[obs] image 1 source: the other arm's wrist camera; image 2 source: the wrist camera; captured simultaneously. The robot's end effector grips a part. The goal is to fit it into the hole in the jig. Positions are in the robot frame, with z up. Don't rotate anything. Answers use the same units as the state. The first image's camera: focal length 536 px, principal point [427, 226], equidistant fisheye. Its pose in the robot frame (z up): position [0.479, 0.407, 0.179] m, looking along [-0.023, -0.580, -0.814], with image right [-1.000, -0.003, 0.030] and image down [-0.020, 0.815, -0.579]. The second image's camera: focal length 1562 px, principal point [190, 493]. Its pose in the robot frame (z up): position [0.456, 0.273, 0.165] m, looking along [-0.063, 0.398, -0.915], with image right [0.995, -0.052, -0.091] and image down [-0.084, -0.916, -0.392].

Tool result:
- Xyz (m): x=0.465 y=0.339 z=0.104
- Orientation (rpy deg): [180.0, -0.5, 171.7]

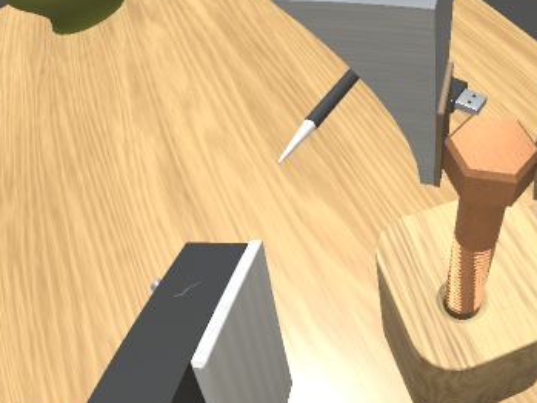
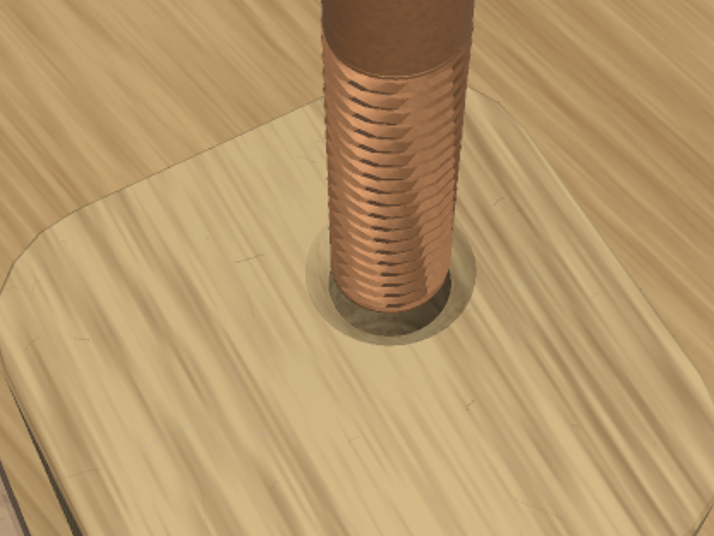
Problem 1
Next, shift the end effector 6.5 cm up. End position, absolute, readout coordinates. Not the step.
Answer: x=0.465 y=0.339 z=0.169

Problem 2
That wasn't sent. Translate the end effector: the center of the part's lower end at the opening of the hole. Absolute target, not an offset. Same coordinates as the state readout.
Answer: x=0.465 y=0.339 z=0.103
